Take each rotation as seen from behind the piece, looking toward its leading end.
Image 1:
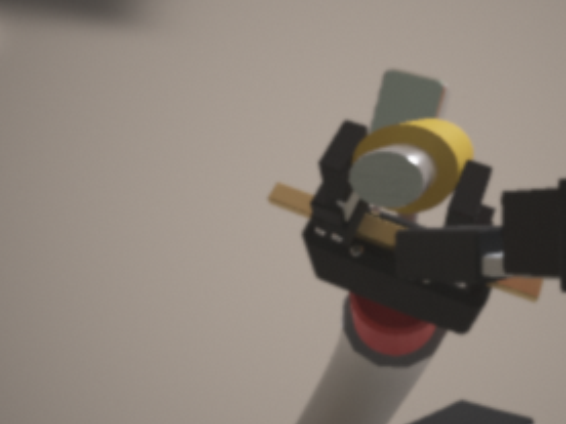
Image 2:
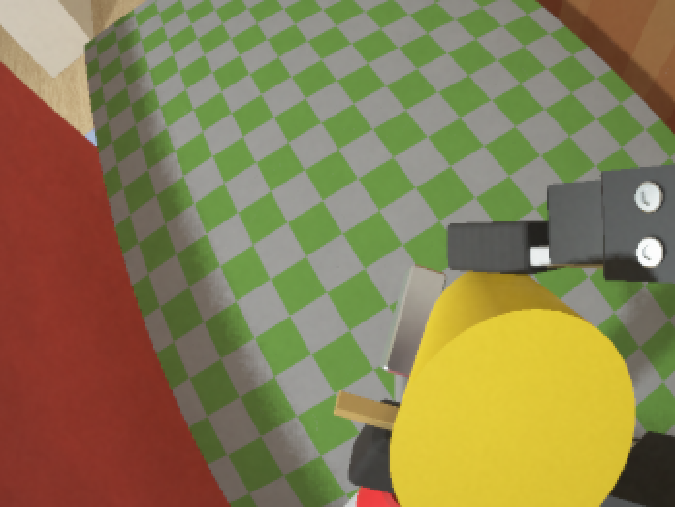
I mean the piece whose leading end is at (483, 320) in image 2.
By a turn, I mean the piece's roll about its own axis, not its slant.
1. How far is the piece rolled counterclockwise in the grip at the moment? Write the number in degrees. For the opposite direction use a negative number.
-15
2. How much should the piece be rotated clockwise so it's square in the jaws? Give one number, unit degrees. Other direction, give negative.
-15
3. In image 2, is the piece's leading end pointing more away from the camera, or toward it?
Away
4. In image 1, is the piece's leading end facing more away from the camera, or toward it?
Toward
